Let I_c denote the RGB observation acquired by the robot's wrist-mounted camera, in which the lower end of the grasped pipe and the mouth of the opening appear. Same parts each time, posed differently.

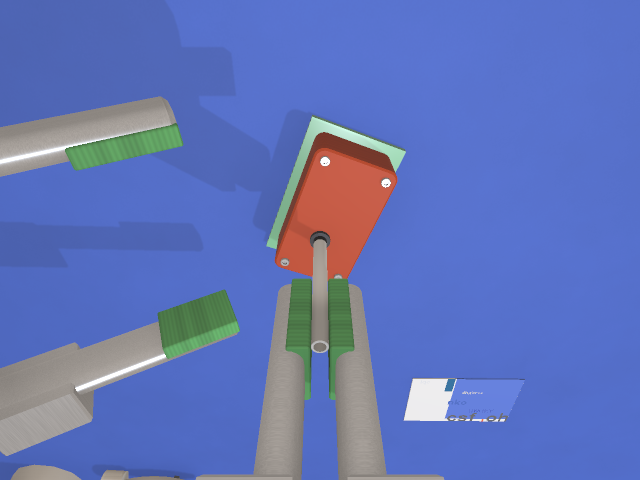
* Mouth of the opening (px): (320, 241)
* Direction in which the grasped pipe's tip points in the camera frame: [0.00, -0.54, 0.84]

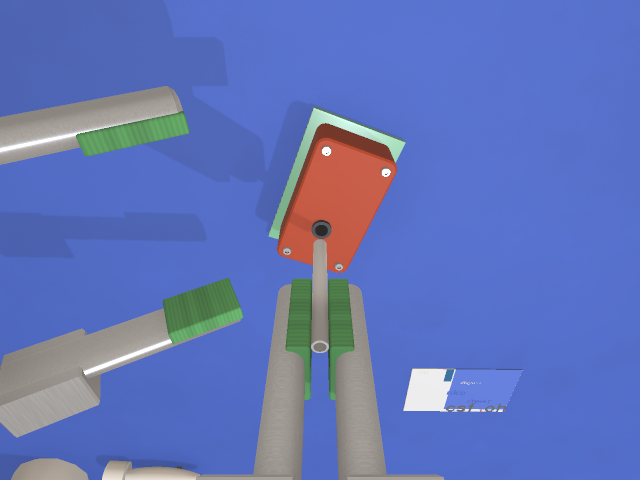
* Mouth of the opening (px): (321, 230)
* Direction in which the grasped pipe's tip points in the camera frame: [0.00, -0.54, 0.84]

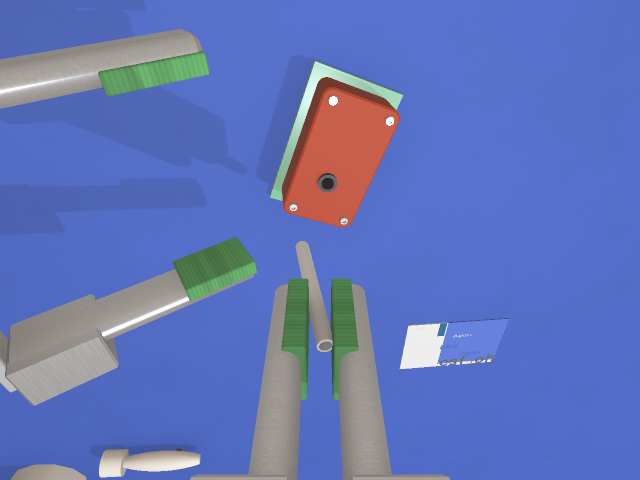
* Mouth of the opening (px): (327, 183)
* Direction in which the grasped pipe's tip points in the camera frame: [-0.17, -0.52, 0.84]

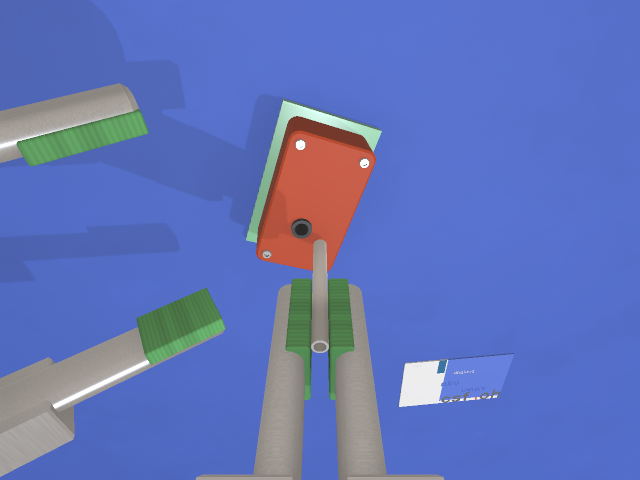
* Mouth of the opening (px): (301, 229)
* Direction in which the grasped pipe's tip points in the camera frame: [0.00, -0.54, 0.84]

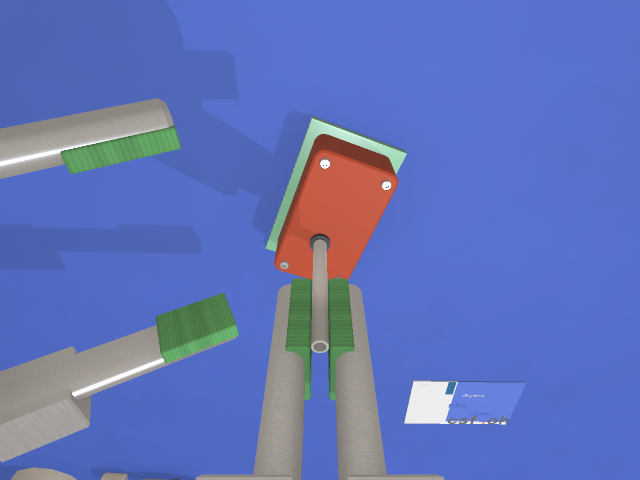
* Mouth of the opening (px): (320, 244)
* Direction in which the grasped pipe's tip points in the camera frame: [0.00, -0.54, 0.84]
